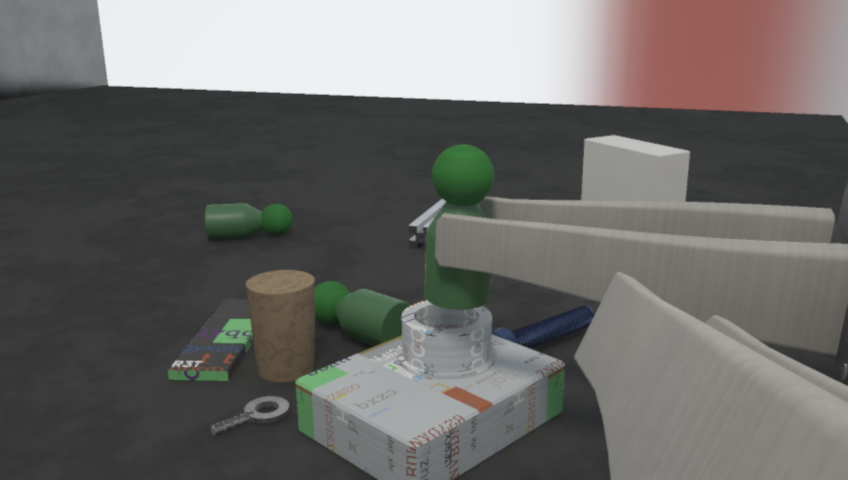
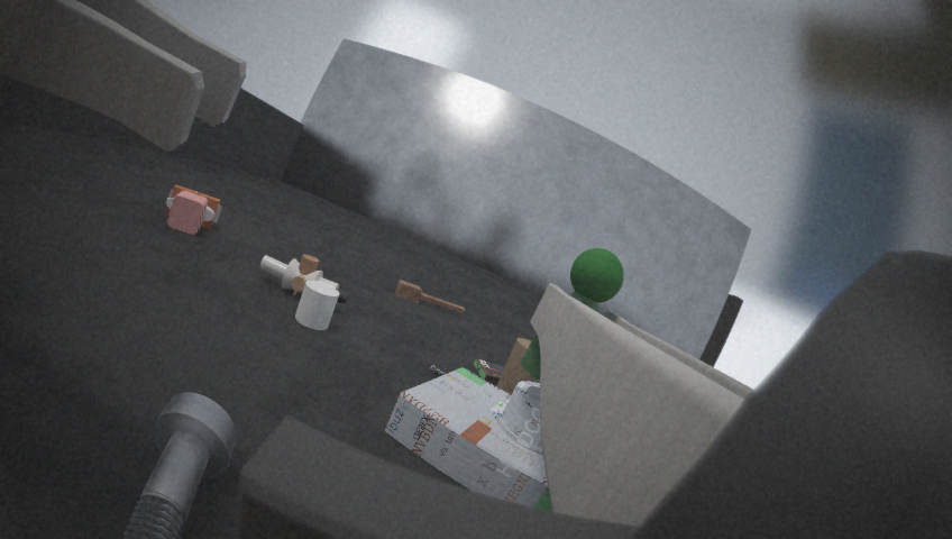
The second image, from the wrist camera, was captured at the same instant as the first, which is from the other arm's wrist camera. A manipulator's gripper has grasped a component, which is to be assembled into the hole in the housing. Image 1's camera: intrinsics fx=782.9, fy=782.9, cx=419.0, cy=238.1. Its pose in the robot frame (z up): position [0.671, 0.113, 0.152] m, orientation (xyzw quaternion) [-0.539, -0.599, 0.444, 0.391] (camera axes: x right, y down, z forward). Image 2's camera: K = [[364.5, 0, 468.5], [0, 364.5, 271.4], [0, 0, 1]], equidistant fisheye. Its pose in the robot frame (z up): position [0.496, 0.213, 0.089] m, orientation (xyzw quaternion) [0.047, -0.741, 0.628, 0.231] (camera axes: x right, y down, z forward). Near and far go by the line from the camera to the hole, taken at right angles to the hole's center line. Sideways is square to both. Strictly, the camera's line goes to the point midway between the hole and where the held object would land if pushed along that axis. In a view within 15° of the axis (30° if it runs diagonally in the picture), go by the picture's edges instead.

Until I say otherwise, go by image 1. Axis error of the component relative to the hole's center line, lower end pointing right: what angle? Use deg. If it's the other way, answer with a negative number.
-2.4
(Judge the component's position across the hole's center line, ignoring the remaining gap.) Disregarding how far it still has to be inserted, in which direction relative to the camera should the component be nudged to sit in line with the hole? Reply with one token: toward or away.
away
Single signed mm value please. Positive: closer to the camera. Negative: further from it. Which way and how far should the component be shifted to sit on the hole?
-13
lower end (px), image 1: (457, 297)
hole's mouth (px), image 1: (446, 315)
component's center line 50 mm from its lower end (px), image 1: (463, 157)
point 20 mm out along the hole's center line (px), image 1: (446, 264)
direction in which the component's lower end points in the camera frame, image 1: [-0.03, 0.95, 0.31]
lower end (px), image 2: (546, 375)
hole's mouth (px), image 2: (551, 400)
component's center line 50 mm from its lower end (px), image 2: (604, 260)
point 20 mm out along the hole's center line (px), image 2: (573, 360)
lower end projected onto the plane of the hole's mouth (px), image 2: (532, 400)
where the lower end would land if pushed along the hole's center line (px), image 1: (456, 329)
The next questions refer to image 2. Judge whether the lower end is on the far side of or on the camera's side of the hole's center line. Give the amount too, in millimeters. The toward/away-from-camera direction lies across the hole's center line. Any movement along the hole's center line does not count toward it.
camera's side, 11 mm
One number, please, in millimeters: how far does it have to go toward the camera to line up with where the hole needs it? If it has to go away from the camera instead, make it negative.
-11 mm
